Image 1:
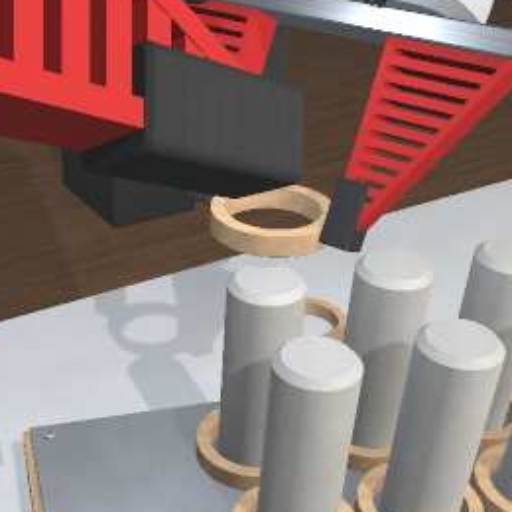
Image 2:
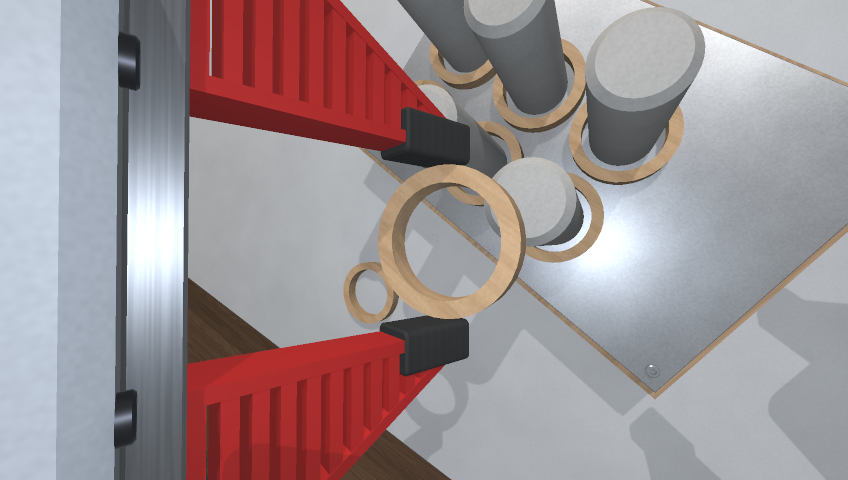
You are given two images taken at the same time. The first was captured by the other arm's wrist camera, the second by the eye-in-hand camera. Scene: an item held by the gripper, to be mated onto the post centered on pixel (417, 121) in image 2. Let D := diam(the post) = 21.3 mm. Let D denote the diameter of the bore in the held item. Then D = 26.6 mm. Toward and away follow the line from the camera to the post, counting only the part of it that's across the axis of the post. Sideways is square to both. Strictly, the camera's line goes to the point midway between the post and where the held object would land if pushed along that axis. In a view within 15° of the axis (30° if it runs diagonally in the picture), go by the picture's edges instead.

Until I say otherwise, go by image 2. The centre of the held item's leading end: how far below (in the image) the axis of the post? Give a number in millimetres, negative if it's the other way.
24.7
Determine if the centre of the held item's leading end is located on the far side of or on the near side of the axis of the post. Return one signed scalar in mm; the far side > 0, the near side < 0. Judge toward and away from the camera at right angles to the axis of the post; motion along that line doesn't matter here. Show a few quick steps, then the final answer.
Image 2: leading end at (452, 241), post at (417, 121)
Image 1: leading end at (271, 228), post at (395, 264)
Let g be the gap along the axis, d the offset away from image 2's camera, and s the offset downward in image 2
s ≈ 24.7 mm
In image 2 it looks -21.8 mm out along the axis: 0.55 g + 0.81 d - 0.19 s = -21.8
In image 1 it looks 4.7 mm out along the axis: 0.89 g + 0.33 d + 0.33 s = 4.7
Solving: g = 5.3 mm, d = -24.7 mm
Answer: -24.7
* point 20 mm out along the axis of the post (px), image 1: (407, 196)
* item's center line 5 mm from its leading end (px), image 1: (273, 212)
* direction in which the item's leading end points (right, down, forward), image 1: [-0.02, 0.81, 0.59]
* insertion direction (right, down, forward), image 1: [-0.02, 0.81, 0.59]
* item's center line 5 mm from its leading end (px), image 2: (444, 241)
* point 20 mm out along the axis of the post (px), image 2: (375, 92)
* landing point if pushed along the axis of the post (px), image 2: (460, 241)
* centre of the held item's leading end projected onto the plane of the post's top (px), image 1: (270, 245)
